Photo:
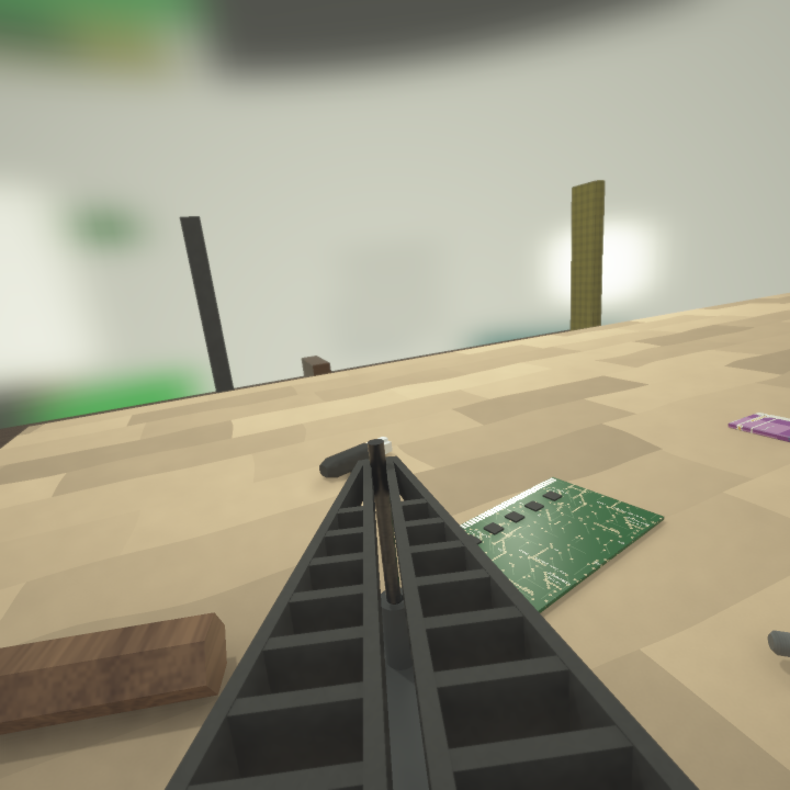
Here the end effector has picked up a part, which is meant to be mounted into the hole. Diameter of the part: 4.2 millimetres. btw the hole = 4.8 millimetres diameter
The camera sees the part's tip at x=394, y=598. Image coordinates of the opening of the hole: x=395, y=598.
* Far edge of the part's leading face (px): x=393, y=593
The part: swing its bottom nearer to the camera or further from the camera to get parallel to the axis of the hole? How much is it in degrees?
0°
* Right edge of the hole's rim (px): x=403, y=597
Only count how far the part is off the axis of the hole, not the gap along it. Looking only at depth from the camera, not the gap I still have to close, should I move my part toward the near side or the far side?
Toward the far side.
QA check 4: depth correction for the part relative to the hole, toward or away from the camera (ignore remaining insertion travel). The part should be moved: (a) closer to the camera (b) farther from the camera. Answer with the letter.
b
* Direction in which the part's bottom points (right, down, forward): [0.10, 0.96, 0.27]
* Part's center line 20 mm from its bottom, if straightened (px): x=386, y=535
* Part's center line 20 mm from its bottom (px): x=386, y=535
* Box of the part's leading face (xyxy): [386, 593, 401, 604]
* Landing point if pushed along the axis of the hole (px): x=394, y=604
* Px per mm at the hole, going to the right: 3.5
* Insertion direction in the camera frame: [0.10, 0.96, 0.27]
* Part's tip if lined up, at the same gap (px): x=394, y=592
